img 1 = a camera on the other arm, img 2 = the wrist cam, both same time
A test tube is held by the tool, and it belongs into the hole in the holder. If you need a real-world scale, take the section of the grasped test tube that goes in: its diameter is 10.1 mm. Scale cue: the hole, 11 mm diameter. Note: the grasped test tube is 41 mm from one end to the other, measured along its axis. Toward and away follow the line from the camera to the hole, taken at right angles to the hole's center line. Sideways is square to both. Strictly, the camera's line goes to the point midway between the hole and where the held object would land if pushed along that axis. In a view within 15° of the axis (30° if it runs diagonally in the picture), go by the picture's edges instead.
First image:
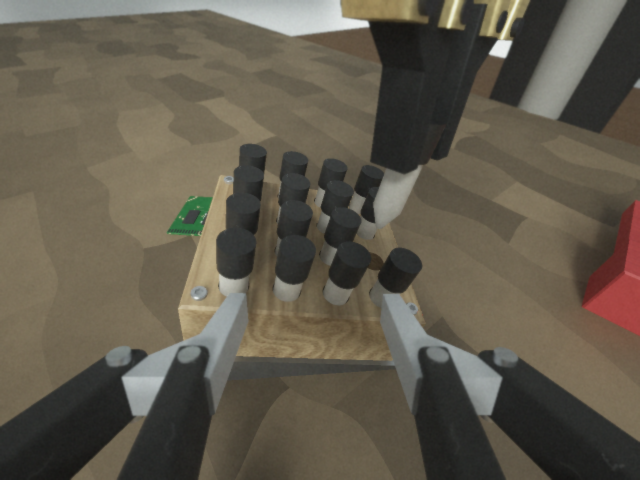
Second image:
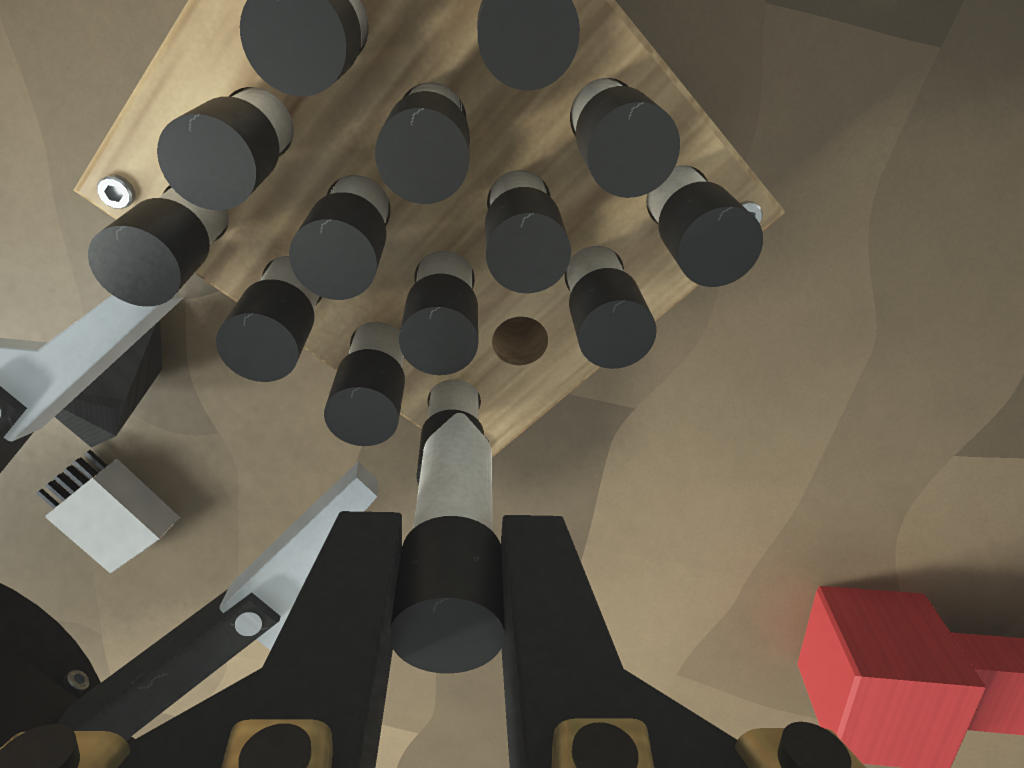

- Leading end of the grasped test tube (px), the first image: [379, 226]
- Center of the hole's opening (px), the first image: [372, 261]
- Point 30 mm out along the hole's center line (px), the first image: [399, 210]
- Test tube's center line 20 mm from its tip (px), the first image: [398, 180]
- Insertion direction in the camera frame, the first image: [-0.23, 0.70, 0.67]
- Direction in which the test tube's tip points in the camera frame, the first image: [-0.19, 0.73, 0.66]
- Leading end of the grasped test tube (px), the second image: [459, 419]
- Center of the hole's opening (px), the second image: [520, 341]
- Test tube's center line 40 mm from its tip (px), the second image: [447, 631]
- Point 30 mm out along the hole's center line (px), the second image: [531, 437]
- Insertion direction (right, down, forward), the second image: [-0.04, -0.55, 0.83]
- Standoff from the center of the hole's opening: 26.1 mm
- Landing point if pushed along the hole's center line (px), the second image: [462, 338]
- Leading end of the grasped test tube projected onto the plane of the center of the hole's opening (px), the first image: [356, 271]
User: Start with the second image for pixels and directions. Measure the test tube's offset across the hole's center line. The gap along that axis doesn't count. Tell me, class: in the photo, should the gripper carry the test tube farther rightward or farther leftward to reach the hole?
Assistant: It should carry it farther rightward.
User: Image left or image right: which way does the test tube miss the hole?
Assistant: Image left
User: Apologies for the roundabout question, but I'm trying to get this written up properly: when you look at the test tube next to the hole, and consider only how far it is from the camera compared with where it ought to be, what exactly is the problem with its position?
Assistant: It's too close to the camera
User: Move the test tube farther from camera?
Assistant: Yes
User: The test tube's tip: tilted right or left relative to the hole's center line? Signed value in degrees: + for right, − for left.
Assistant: 1
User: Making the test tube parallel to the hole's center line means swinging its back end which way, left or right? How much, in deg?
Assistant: Right, 1°
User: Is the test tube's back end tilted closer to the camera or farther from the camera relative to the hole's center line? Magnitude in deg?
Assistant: Closer, 3°
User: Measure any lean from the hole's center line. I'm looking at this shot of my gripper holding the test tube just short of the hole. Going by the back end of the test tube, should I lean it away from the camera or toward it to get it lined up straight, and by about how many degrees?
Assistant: Away from the camera, 3°
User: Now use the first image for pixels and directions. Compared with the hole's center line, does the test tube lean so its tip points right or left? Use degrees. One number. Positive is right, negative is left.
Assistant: 3
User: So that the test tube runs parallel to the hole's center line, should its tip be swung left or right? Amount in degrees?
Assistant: Left, 3°
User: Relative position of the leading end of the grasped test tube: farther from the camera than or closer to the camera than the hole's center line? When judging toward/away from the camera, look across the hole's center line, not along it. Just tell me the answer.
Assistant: Closer
